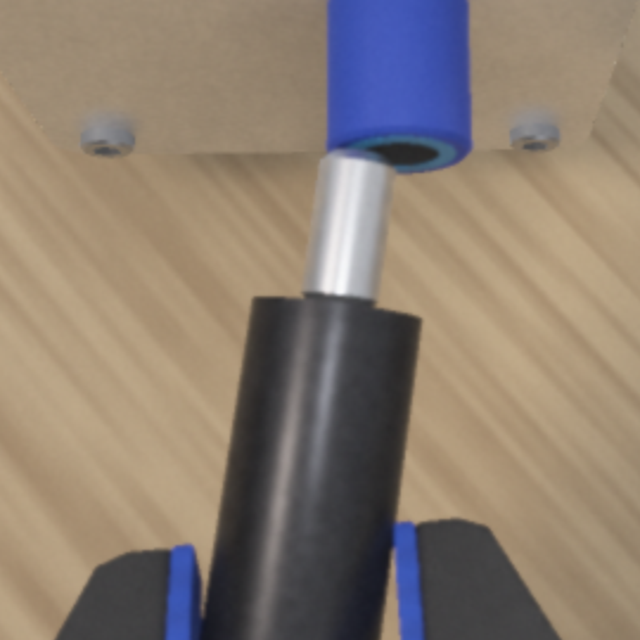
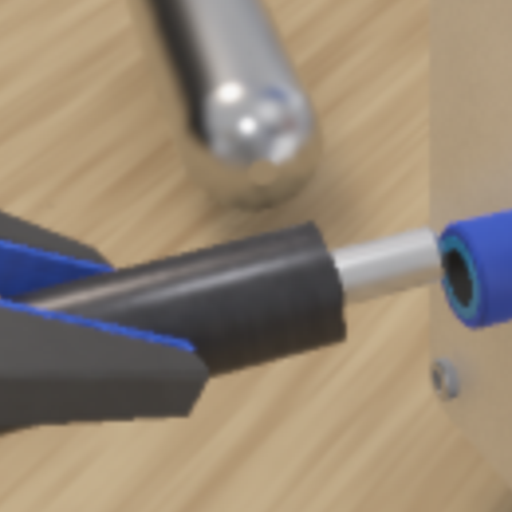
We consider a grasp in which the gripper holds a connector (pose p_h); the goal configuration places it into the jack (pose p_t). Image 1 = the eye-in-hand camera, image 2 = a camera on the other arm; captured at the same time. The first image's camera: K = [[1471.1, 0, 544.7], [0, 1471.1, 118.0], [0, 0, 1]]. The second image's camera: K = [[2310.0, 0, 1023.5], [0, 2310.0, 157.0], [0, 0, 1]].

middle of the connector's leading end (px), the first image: [360, 155]
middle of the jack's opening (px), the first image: [399, 154]
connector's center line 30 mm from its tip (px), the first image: [297, 592]
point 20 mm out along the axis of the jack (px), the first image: [402, 433]
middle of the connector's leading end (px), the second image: [441, 251]
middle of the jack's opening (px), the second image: [459, 277]
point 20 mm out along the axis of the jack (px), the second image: [255, 326]
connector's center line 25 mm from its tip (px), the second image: [174, 321]
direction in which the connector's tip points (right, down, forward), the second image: [0.87, -0.24, 0.43]
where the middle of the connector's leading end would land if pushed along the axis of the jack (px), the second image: [446, 250]
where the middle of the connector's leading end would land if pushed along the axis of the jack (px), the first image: [360, 148]
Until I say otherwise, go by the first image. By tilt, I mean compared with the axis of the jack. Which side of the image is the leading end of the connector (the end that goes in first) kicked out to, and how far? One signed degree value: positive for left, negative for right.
-8.0°
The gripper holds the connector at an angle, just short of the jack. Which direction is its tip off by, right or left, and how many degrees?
Right, 8.0 degrees
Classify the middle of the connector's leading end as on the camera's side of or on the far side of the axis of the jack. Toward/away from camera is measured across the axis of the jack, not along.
camera's side
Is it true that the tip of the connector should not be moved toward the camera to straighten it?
Yes
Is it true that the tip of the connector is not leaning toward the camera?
No
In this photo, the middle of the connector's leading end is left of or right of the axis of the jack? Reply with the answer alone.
left
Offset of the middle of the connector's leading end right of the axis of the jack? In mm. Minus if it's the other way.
-2.8
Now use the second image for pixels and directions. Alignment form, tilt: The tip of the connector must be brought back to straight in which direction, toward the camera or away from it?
The tip must be brought back 10.7° away from the camera.
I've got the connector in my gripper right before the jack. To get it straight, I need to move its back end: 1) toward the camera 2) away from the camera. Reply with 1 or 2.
1
